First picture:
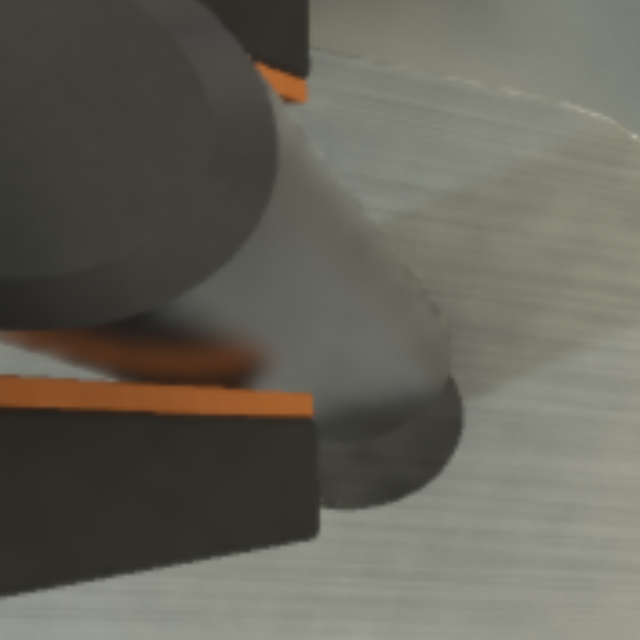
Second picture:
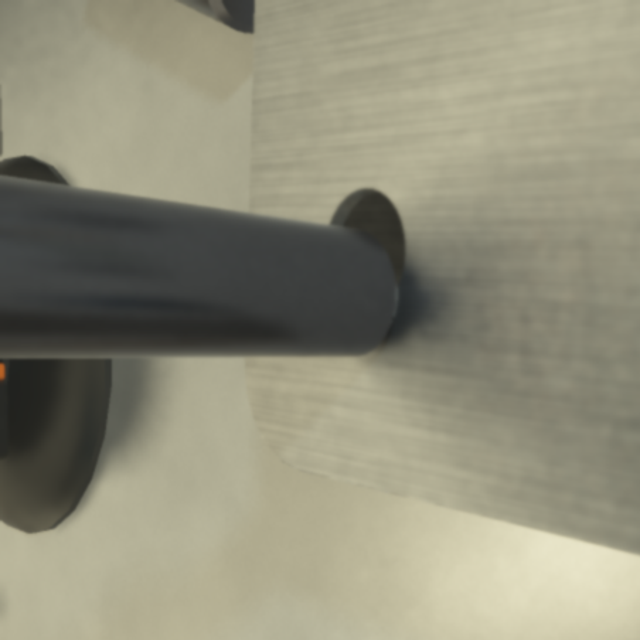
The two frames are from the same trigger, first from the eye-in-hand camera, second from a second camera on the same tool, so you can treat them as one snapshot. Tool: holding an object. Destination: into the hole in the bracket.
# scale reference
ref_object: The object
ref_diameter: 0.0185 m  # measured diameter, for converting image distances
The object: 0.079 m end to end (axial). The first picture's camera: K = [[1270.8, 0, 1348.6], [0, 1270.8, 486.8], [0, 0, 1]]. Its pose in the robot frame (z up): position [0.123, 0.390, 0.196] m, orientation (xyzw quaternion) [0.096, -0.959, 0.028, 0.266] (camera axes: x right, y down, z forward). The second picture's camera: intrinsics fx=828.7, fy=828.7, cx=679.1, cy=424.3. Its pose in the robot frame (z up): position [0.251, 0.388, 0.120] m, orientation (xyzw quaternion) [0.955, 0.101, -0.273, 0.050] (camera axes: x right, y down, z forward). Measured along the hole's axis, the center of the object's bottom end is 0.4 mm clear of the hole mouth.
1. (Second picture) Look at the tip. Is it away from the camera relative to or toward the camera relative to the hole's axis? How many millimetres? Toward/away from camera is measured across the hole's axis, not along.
1.6 mm toward
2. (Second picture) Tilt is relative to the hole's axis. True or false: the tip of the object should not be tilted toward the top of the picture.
True
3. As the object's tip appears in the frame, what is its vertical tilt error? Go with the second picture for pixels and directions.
Tip tilted up
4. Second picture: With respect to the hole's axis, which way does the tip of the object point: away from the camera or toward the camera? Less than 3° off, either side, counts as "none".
none
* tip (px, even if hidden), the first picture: (338, 349)
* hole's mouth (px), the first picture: (346, 414)
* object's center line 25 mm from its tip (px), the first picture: (279, 308)
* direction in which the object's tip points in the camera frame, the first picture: [-0.50, 0.04, 0.87]
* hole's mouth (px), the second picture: (363, 252)
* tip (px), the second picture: (364, 294)
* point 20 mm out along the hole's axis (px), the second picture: (229, 231)
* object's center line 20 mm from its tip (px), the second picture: (232, 284)
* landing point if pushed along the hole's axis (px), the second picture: (366, 294)
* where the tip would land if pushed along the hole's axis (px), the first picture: (339, 350)
